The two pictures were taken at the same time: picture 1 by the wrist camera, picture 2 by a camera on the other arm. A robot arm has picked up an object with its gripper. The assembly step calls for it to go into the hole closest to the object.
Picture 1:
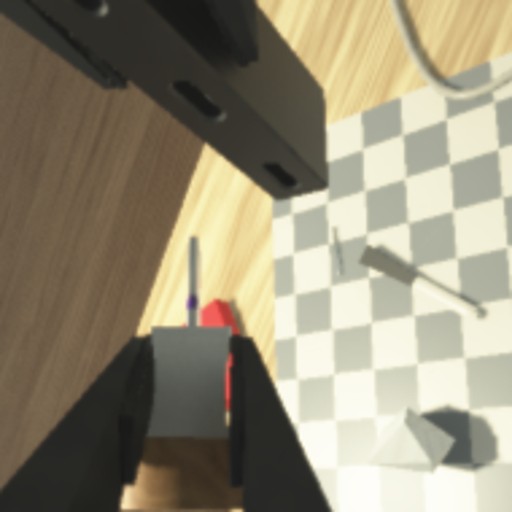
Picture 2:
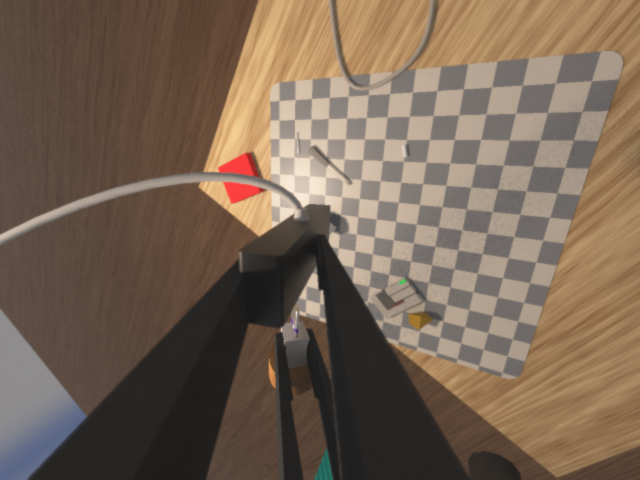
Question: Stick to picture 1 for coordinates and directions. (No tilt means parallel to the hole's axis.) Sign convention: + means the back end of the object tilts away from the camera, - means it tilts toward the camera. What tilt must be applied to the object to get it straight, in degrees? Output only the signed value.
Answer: -4
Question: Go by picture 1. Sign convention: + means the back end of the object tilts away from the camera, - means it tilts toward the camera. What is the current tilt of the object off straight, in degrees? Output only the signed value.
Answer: +4
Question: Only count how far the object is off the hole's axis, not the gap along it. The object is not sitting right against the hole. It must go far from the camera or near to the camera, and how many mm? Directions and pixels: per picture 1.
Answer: Near to the camera, by 8.2 mm.
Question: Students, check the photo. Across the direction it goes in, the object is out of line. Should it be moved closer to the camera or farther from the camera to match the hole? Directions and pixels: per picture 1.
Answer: Closer
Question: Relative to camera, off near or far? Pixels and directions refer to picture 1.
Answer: Far
